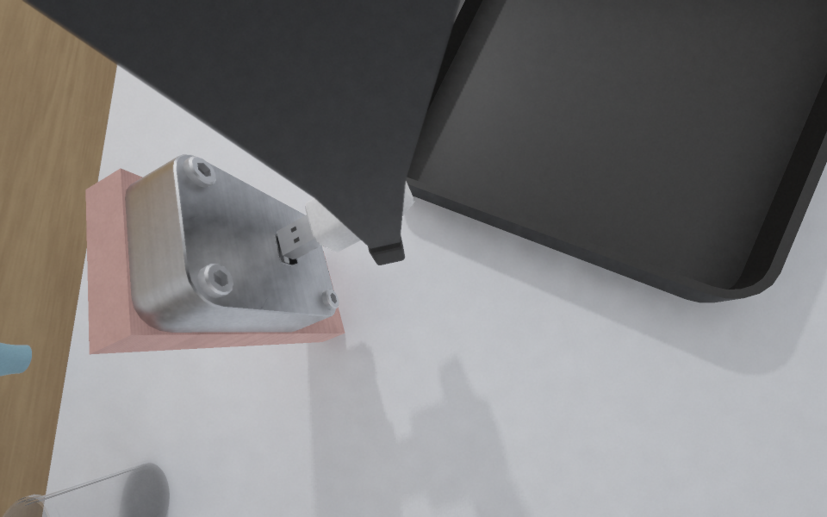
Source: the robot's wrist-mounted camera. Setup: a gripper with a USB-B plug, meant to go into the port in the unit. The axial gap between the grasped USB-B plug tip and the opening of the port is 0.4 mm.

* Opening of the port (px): (287, 251)
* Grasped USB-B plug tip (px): (287, 247)
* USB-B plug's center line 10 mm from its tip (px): (315, 231)
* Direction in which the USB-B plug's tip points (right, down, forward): [-0.88, 0.43, 0.19]
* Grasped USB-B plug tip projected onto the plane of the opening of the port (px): (286, 247)
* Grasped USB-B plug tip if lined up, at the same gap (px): (288, 251)
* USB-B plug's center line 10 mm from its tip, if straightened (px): (316, 233)
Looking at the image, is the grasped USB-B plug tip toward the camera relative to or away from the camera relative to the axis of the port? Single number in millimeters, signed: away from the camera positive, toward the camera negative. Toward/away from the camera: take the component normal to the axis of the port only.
1
